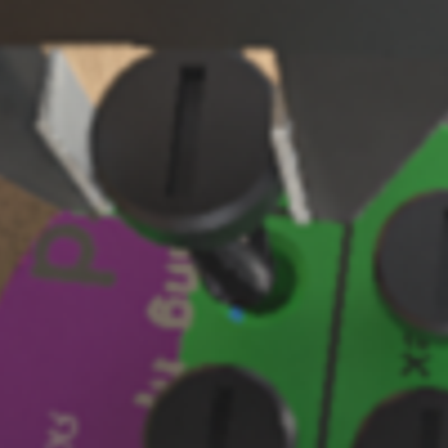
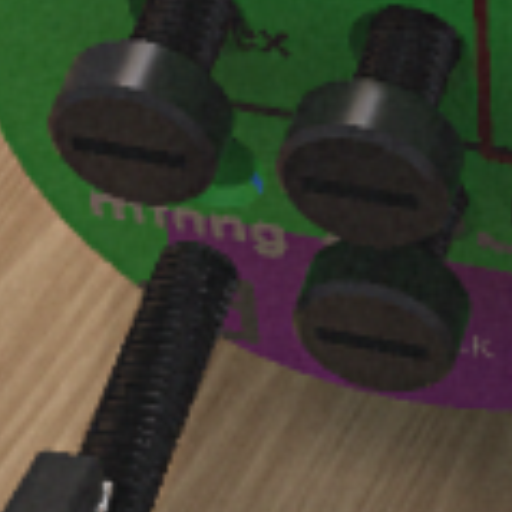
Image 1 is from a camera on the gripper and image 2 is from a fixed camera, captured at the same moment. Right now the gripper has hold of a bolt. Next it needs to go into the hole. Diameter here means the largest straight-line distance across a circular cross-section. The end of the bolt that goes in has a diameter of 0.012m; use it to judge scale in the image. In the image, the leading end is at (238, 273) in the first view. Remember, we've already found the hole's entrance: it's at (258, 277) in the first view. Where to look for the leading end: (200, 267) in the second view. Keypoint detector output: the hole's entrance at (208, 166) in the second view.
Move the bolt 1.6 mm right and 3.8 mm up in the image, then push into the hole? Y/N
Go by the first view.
Yes. It's already straight, so go ahead.
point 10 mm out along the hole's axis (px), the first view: (253, 261)
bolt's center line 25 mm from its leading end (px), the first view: (221, 227)
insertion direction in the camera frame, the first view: [-0.05, 0.22, 0.97]
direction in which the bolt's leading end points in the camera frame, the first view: [-0.05, 0.22, 0.97]
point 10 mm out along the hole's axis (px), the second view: (187, 219)
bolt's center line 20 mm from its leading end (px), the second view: (154, 380)
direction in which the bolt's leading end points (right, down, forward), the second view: [0.27, -0.72, 0.64]
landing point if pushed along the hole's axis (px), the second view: (236, 176)
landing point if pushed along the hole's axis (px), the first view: (248, 298)
